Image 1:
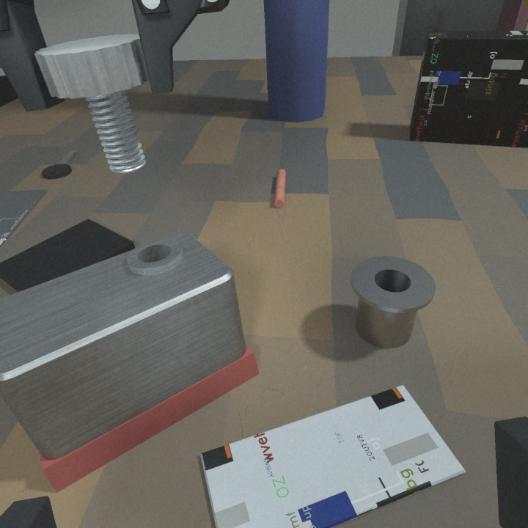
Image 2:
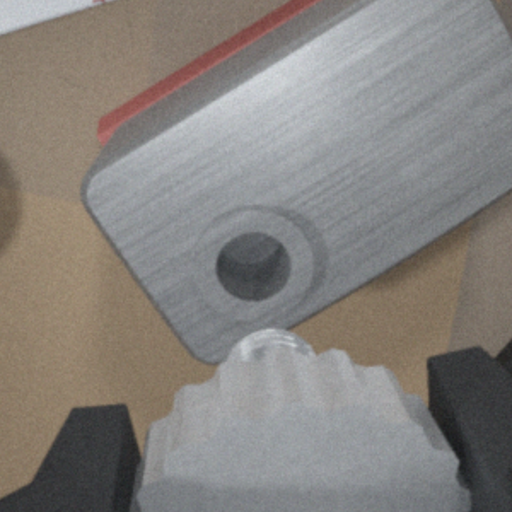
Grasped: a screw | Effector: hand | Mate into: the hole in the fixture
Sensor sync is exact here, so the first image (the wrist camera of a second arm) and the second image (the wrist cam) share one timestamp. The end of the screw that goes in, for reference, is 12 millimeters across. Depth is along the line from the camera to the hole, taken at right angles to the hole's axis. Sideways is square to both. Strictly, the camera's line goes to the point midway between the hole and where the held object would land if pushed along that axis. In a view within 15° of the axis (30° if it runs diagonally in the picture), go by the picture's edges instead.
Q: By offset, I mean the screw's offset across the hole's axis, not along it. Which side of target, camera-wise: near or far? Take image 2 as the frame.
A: Far.

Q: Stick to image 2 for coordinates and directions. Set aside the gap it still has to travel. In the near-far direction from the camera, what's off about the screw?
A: It's too far from the camera.

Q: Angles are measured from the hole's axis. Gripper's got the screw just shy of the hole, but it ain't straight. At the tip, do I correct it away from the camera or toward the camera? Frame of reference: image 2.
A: Toward

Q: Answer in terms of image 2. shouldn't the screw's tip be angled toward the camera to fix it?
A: yes
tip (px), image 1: (128, 166)
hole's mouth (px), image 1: (154, 253)
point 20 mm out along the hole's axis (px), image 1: (140, 203)
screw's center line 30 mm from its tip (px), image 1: (96, 65)
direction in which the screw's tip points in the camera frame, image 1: [0.10, 0.79, 0.60]
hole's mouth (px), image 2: (253, 267)
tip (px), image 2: (271, 369)
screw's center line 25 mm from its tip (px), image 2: (291, 479)
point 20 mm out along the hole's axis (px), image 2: (260, 319)
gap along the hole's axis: 32.9 mm
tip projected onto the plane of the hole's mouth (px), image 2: (256, 272)
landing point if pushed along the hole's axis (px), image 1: (153, 252)

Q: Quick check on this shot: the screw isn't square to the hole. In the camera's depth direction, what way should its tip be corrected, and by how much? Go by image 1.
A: Toward the camera, 4°

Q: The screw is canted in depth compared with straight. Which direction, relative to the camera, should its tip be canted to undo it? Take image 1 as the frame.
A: Toward the camera
